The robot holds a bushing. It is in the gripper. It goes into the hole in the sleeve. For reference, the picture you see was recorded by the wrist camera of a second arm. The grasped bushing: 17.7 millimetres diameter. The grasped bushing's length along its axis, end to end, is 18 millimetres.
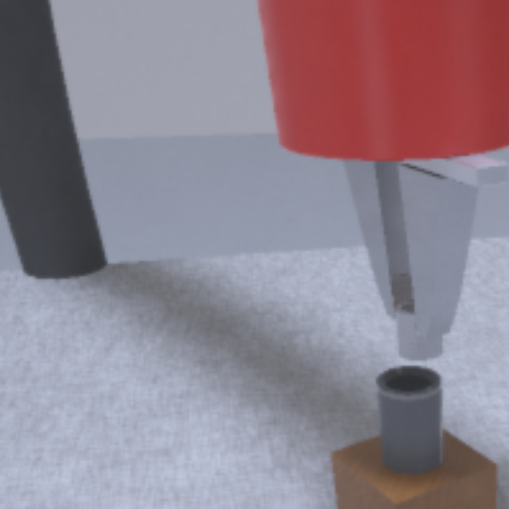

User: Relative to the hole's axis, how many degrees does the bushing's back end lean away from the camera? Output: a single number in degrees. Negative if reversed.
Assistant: 3
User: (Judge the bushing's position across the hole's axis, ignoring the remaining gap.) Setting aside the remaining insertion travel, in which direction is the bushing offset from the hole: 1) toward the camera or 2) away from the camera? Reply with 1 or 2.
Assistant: 2
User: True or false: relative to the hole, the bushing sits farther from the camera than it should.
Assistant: True
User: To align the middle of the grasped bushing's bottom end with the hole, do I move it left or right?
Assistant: Left
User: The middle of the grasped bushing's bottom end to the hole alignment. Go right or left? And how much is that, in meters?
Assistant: Left, 0.0053 m
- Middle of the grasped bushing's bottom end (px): (421, 352)
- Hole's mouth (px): (408, 379)
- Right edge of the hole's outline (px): (432, 378)
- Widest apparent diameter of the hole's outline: 48 px
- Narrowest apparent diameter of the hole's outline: 21 px
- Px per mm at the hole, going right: 2.6
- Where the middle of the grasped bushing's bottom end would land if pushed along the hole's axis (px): (421, 368)
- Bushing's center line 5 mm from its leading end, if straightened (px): (420, 340)
